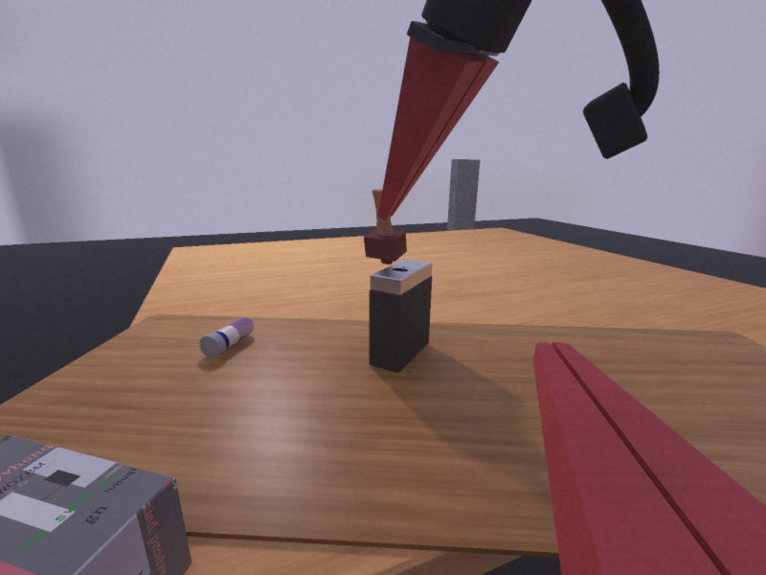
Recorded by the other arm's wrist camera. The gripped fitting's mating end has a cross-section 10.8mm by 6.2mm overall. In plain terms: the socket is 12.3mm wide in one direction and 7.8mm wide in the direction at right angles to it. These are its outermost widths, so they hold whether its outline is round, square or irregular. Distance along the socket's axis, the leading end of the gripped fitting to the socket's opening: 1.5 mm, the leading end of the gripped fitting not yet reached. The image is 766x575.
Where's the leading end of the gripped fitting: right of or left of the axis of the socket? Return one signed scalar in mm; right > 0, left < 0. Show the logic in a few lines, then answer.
Bottom at [387, 263], socket at [400, 269]
Gap along the axis ≈ 1.5 mm
Pushed straight in, it lands at [387, 264]
Its miss has a component of 13.1 px left
Scale that way ≈ 1.29 px/mm
Offset = 13.1 / 1.29 = 10.2 mm
Answer: -10.2
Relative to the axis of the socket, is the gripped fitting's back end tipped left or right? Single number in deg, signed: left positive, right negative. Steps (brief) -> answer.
Bottom at [387, 263]
50 mm back along its center line: [382, 200]
If it were straight, that would be at [388, 198]
The difference has a component of 5.7 px left
At about 1.35 px/mm, that's 5.7 / 1.35 = 4.2 mm
Its back end leans asin(4.2 / 50) = 5° that way, so its bottom points right
Answer: 5
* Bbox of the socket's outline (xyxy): [392, 268, 407, 271]
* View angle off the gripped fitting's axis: 66 degrees
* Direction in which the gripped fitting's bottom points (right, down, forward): [0.08, 0.88, 0.47]
